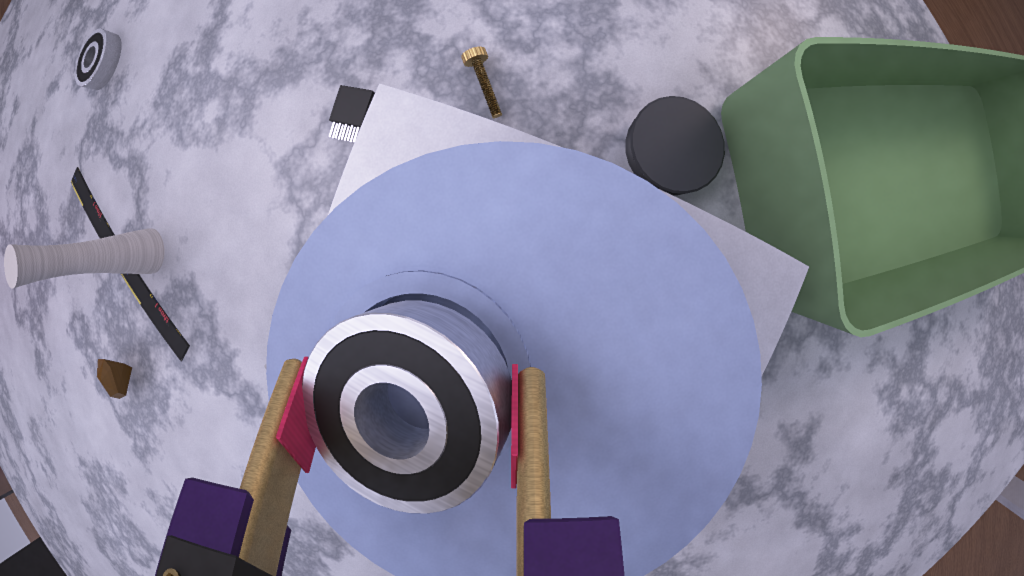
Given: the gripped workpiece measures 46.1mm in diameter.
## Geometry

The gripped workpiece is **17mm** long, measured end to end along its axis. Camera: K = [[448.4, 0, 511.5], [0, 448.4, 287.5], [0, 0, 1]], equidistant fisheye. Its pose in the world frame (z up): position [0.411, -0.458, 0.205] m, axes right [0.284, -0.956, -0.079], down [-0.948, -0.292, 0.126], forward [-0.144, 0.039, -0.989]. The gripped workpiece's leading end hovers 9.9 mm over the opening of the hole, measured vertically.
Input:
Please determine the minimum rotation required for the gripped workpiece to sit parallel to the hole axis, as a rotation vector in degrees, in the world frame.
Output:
[6, 2, 0]

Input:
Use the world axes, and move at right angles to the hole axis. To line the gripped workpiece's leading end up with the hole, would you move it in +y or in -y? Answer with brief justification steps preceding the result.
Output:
Move right ≈ -2.7 mm, along [0.28, -0.96, 0.00]
Move down in the image ≈ 0.2 mm, along [-0.96, -0.28, 0.00]
y: -2.7 × -0.96 + 0.2 × -0.28 = 2.5 mm
=> +y

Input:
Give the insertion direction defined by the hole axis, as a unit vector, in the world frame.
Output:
[0.00, 0.00, -1.00]

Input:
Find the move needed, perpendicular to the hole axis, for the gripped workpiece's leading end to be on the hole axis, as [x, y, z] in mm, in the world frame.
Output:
[-1.0, 2.5, 0.0]

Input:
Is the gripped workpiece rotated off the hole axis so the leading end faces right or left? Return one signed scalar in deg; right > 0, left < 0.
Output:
7

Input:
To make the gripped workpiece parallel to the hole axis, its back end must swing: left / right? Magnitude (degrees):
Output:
Right, 7°

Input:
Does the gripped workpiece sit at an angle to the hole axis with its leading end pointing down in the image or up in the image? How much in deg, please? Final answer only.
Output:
0°

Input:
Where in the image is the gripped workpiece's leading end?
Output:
[420, 395]

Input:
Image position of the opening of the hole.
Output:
[420, 382]

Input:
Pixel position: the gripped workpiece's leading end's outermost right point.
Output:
[514, 404]

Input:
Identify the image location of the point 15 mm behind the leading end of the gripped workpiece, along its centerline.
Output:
[393, 419]

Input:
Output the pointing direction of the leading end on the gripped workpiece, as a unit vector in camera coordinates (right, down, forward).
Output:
[0.19, -0.12, 0.97]

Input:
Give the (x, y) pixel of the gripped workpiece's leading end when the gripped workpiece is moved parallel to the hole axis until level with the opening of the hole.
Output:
[430, 382]
